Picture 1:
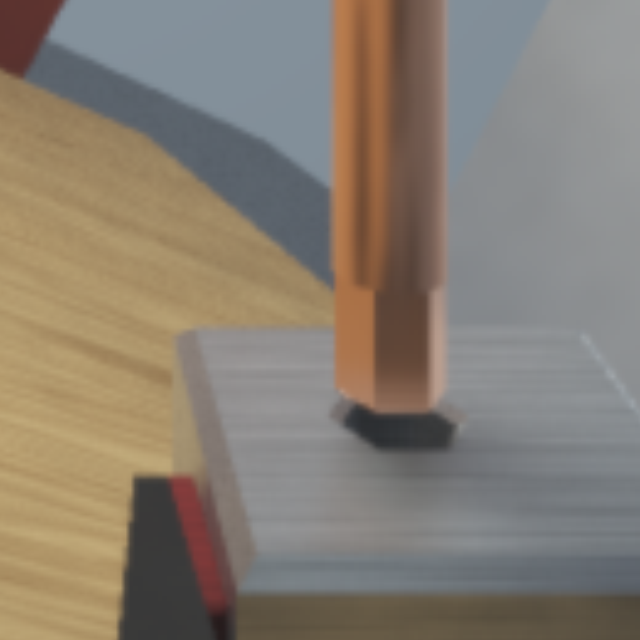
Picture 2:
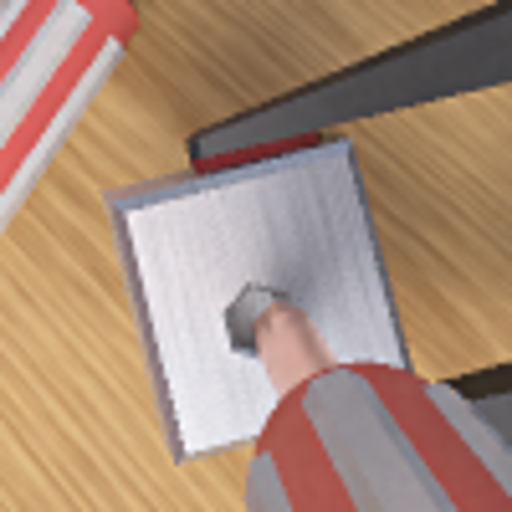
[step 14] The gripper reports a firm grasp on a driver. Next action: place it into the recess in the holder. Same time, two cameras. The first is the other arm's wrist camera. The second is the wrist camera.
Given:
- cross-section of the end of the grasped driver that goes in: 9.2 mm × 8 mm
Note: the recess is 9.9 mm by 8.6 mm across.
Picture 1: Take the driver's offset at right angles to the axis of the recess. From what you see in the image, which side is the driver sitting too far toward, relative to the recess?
The left
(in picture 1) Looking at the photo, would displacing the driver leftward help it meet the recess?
No
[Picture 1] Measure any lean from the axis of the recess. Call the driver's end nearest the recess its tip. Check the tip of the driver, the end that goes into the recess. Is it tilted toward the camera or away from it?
Toward the camera
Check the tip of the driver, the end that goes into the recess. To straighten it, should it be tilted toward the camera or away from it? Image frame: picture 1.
Away from it
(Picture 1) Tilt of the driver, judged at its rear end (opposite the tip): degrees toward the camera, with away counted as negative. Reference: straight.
-4.5°
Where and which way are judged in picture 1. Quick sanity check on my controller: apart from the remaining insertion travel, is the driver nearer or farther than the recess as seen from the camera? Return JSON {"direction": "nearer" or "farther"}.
{"direction": "nearer"}
